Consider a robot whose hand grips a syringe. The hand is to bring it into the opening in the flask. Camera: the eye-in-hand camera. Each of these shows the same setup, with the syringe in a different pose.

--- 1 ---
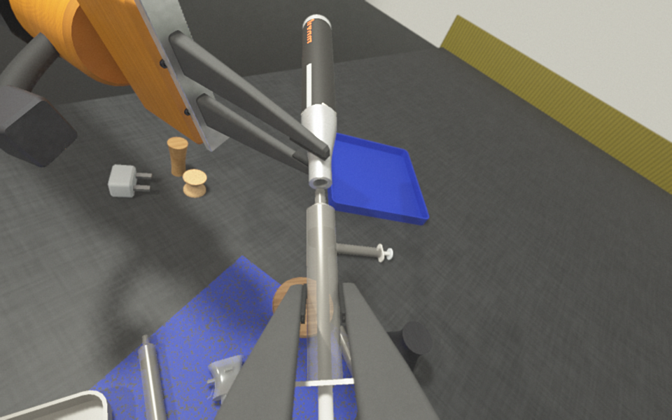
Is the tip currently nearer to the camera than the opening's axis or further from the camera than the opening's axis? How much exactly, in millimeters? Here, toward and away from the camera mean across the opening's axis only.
Further, 5.9 mm
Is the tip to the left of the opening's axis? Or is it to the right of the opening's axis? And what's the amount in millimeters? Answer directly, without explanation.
Left, 0.3 mm
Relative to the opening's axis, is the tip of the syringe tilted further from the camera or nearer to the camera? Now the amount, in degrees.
Nearer, 3°

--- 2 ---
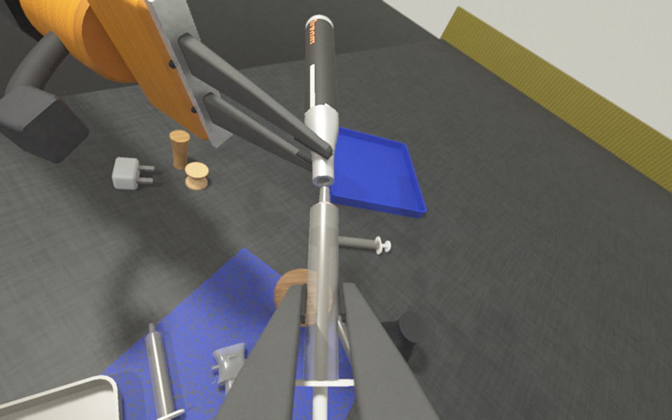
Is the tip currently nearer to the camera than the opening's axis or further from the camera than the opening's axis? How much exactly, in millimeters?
Nearer, 3.0 mm
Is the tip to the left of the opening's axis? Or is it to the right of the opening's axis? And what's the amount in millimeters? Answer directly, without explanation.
Right, 0.7 mm
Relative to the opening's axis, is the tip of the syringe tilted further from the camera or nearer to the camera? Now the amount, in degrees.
Nearer, 3°

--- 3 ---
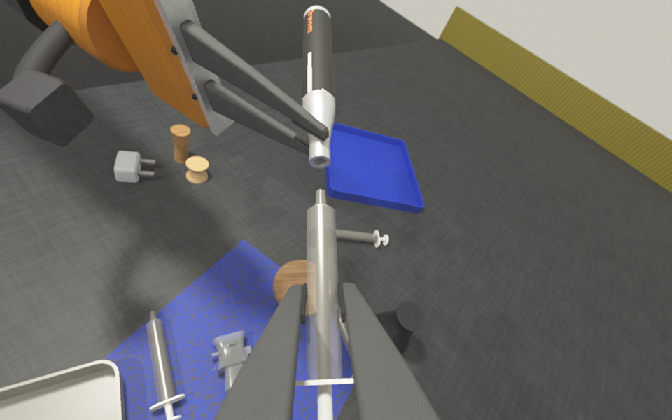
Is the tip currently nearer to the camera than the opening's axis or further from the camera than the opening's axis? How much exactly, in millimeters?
0.0 mm
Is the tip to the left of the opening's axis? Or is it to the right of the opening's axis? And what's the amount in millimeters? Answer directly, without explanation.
0.0 mm
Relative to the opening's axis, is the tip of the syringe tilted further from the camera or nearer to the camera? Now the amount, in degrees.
0°

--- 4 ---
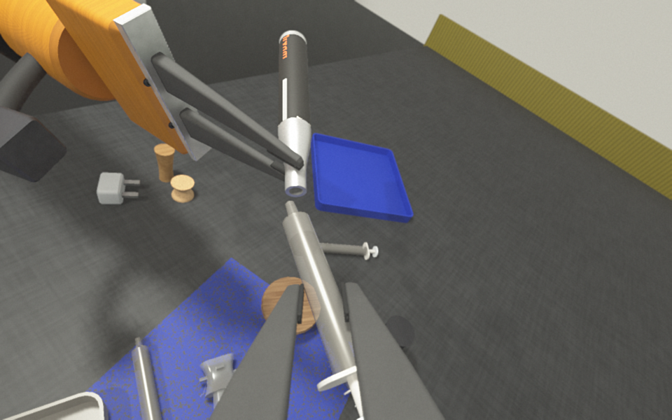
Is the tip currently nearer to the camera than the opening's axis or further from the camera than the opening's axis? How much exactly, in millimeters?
Nearer, 0.3 mm
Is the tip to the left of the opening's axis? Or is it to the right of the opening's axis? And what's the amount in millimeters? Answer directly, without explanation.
Left, 3.5 mm
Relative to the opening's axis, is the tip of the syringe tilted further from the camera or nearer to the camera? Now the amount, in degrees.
Further, 9°

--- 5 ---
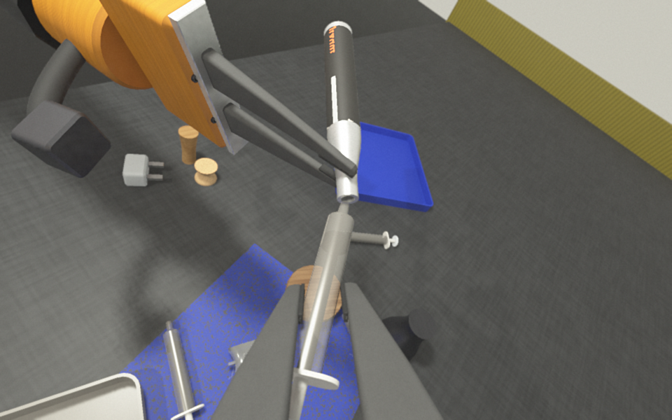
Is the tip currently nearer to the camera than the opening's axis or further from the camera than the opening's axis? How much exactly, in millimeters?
Further, 3.2 mm
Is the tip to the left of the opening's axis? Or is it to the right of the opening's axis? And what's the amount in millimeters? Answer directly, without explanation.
Left, 1.6 mm
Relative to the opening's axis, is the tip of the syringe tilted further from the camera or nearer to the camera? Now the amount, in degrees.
Further, 16°

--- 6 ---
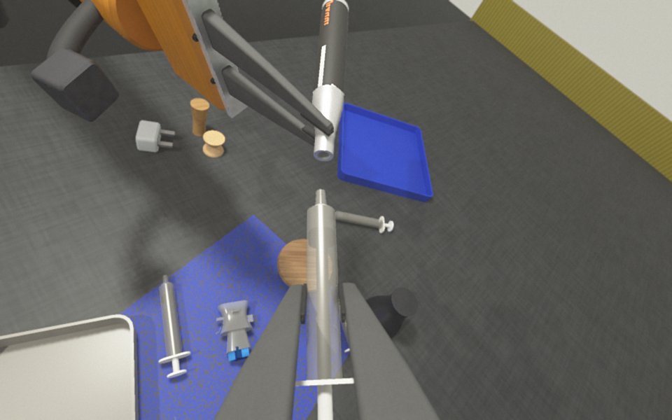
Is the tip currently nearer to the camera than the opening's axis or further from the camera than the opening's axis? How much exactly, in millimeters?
Nearer, 9.7 mm
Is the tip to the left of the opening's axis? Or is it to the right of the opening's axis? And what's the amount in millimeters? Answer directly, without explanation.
Right, 0.1 mm
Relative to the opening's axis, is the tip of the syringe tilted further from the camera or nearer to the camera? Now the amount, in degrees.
Further, 4°

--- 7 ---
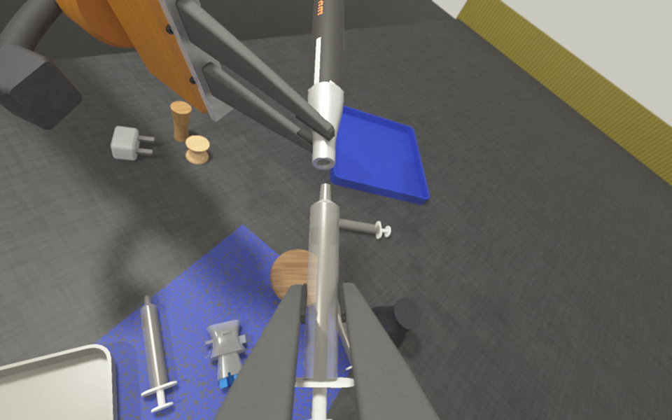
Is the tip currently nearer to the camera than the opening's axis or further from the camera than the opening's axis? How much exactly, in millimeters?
Further, 3.2 mm
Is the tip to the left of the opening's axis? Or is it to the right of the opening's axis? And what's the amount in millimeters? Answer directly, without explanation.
Right, 1.3 mm
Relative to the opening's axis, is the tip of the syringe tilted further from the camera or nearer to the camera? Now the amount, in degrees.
Nearer, 4°

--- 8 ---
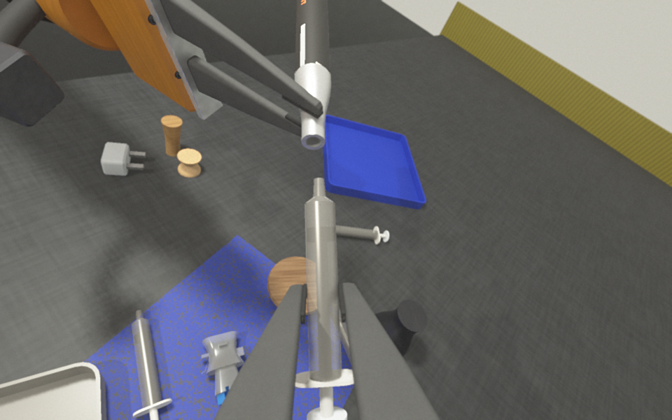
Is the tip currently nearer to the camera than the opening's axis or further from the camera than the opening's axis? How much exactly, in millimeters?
Further, 3.4 mm
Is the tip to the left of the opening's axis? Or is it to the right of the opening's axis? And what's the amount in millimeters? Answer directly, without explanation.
Right, 2.4 mm
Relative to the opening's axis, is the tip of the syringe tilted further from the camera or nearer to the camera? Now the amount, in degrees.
Nearer, 19°
